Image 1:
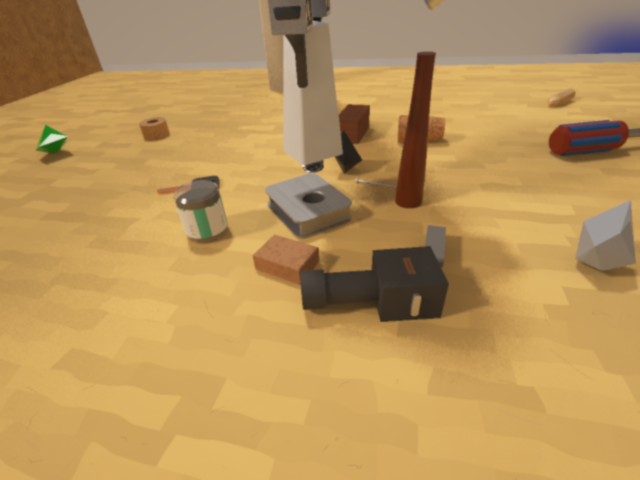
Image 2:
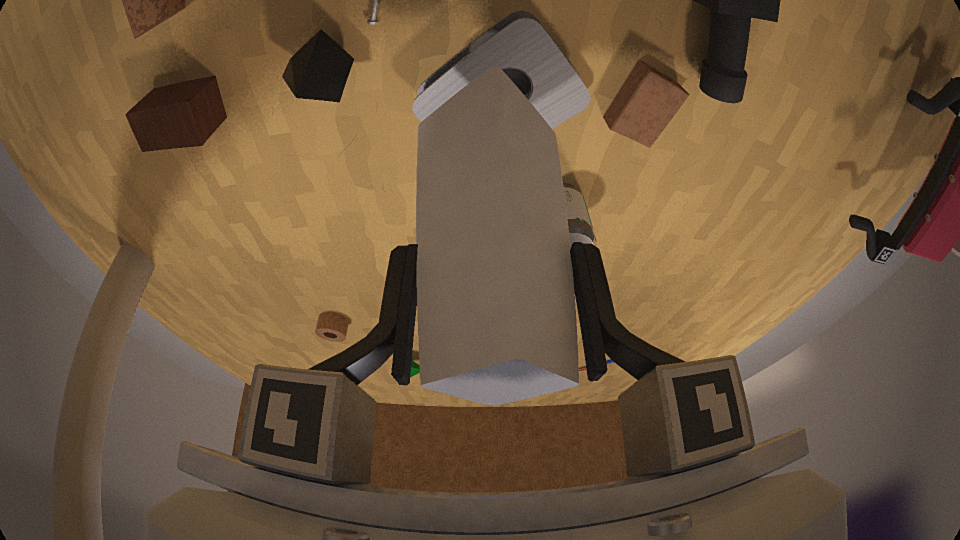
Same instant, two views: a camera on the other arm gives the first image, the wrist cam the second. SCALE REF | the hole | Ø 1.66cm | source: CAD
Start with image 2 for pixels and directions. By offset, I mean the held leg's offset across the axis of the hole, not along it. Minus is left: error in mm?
-9 mm
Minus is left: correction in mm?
9 mm
